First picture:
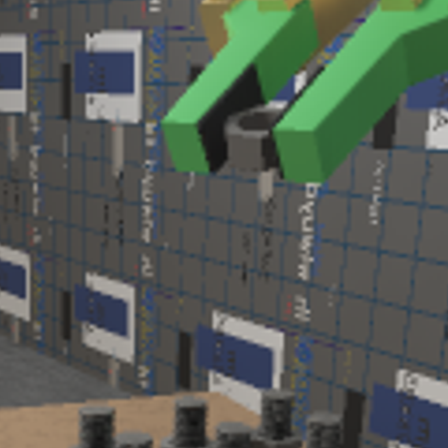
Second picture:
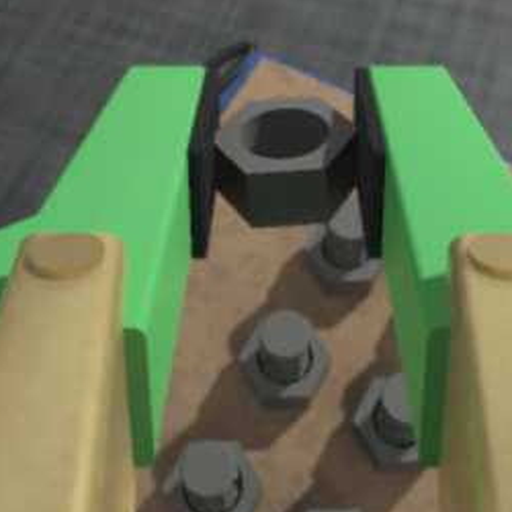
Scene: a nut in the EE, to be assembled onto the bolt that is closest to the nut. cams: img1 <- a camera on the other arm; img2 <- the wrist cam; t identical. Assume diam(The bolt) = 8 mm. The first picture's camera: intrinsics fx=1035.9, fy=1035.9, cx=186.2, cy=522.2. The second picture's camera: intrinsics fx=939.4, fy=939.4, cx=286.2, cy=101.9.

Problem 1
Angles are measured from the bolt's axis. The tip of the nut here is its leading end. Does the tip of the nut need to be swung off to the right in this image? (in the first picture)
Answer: No.
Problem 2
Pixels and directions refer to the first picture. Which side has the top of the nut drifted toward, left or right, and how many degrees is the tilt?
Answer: Left, 8°
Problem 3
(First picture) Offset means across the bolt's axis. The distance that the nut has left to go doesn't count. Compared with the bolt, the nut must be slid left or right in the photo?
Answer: Left
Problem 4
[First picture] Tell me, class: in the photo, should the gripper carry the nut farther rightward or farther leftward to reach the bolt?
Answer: It should carry it farther leftward.
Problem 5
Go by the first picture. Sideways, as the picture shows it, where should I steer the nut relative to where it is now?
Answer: Further left
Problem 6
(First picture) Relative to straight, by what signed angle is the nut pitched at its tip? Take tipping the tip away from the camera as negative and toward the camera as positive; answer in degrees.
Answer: -21°
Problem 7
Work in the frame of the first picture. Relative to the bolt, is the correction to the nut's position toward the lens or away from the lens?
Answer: Toward the lens
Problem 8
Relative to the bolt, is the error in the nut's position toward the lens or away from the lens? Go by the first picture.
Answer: Away from the lens
